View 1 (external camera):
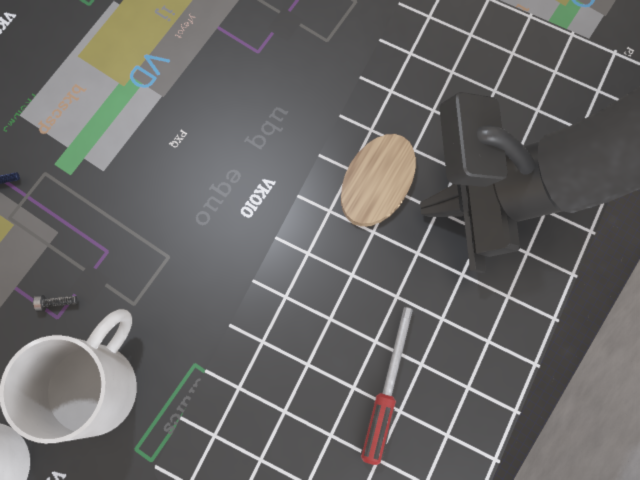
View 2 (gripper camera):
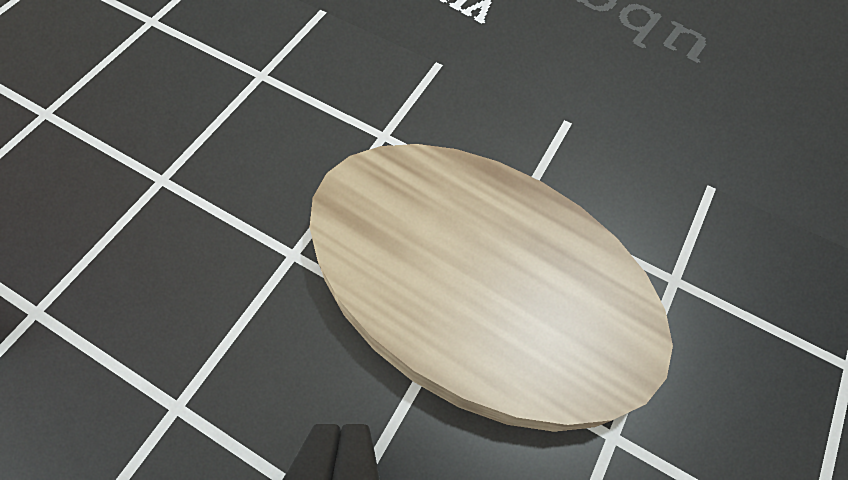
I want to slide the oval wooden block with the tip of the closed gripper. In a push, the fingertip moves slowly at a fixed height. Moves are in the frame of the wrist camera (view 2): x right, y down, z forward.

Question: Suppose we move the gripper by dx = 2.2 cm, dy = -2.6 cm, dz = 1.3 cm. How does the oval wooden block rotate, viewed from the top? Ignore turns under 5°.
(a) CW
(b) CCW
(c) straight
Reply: c

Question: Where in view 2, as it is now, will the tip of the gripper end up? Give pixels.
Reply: [441, 325]

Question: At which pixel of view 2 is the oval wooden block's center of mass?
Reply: [479, 276]

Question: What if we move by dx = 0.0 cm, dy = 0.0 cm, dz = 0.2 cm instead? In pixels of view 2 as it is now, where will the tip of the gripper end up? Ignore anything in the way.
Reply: [344, 447]

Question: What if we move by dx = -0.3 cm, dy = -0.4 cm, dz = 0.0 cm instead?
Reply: [329, 432]
